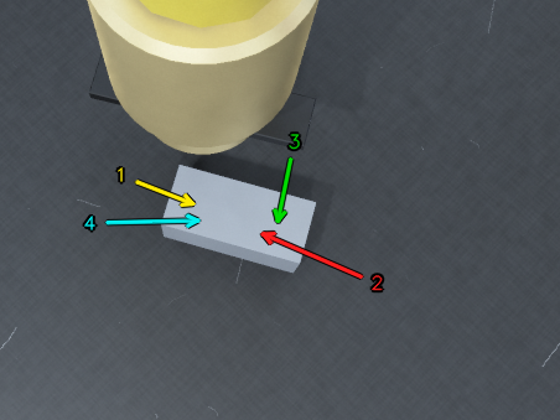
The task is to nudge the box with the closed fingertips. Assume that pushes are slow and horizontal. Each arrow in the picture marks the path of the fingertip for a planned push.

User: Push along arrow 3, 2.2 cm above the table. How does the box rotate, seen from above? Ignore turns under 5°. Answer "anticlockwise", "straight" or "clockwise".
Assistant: clockwise

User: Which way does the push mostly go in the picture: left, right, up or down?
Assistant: down
